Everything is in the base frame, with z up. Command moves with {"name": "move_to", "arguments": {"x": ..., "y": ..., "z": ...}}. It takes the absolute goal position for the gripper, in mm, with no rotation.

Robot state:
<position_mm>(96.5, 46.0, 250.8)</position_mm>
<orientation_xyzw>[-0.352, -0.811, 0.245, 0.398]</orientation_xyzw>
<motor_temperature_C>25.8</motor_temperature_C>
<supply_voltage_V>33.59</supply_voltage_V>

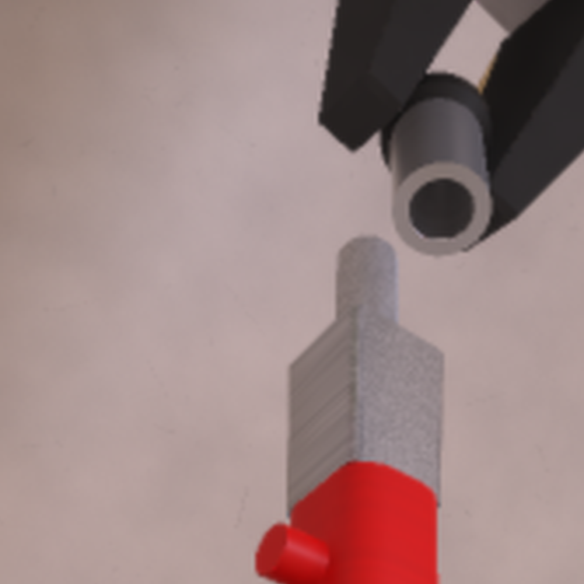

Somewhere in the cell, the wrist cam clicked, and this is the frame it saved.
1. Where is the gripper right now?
(96.5, 46.0, 250.8)
